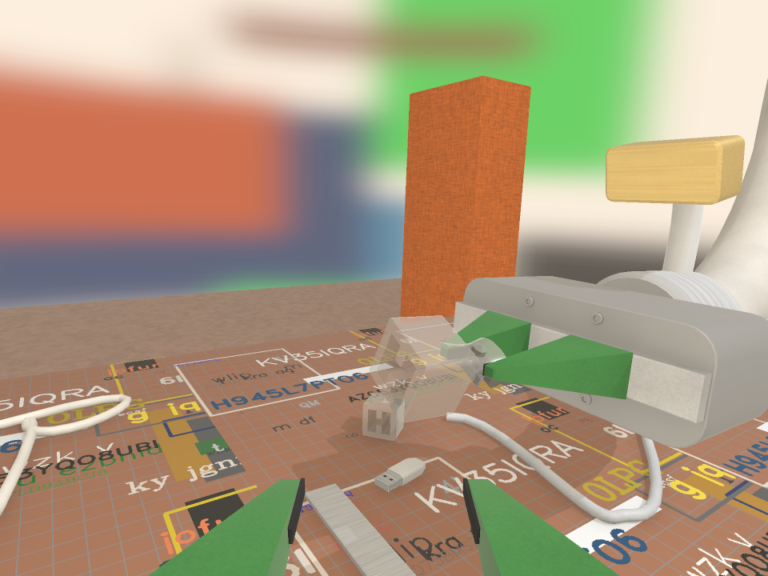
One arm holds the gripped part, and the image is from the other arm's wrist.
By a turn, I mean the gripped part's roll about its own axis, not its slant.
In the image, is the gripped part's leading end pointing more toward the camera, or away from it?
toward
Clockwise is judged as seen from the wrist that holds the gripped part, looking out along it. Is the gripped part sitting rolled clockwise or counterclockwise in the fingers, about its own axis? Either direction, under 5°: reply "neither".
counterclockwise
